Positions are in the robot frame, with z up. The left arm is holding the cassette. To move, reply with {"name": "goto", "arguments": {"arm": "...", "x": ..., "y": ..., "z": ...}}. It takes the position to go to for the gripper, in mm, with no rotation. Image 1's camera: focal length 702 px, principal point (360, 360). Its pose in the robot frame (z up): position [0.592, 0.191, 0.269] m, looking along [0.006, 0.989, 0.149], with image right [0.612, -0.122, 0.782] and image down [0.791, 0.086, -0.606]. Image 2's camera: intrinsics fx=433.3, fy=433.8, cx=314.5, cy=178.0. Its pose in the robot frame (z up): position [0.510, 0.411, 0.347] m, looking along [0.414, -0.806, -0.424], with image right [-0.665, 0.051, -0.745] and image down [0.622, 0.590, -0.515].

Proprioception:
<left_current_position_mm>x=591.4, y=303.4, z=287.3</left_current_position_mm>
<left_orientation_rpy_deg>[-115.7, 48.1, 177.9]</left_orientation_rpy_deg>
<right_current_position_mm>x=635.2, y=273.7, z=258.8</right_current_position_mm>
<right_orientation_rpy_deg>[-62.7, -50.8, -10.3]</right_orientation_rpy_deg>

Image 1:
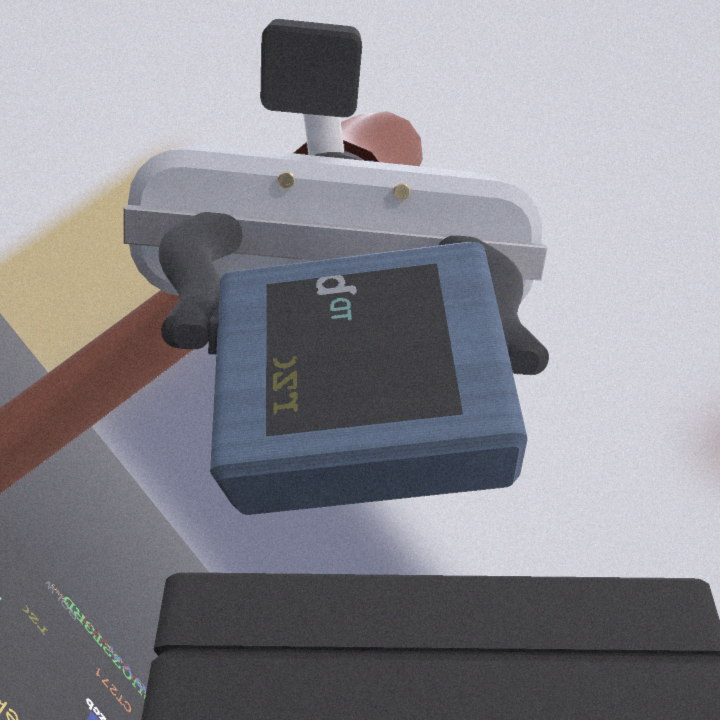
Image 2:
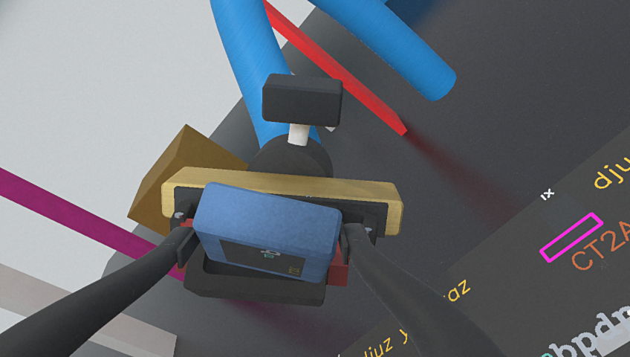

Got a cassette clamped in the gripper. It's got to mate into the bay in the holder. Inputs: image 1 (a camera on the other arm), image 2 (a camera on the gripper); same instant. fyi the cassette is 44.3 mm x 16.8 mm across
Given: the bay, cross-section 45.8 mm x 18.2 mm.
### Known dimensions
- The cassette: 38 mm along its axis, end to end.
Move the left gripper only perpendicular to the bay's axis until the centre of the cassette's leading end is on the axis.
{"name": "goto", "arguments": {"arm": "left", "x": 594.8, "y": 301.2, "z": 292.9}}

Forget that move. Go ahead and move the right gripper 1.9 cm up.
{"name": "goto", "arguments": {"arm": "right", "x": 635.2, "y": 273.7, "z": 277.8}}
